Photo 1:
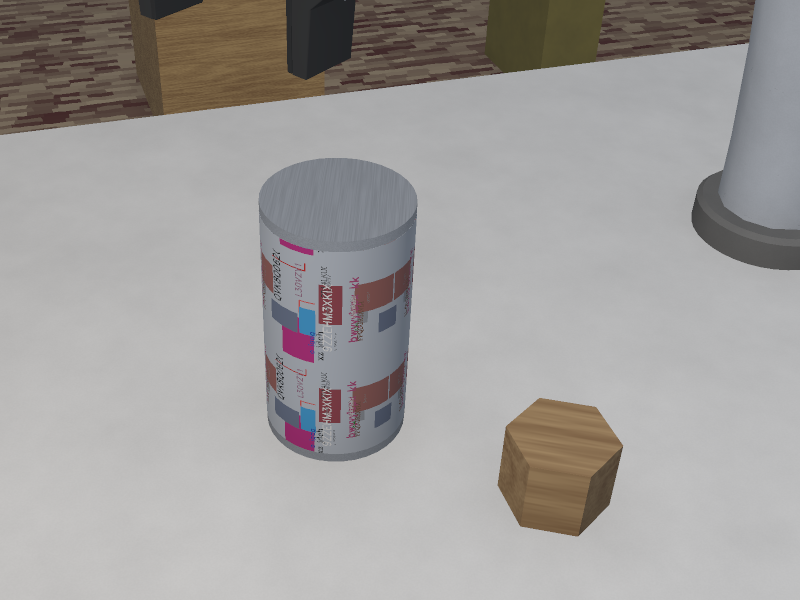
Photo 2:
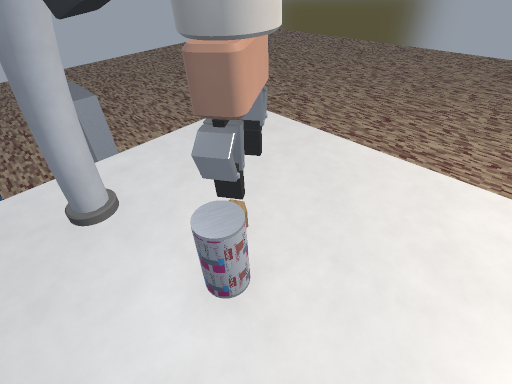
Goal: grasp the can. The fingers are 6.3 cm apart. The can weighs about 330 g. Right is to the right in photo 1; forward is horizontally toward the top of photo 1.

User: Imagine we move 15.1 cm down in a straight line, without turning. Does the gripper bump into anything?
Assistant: Yes.
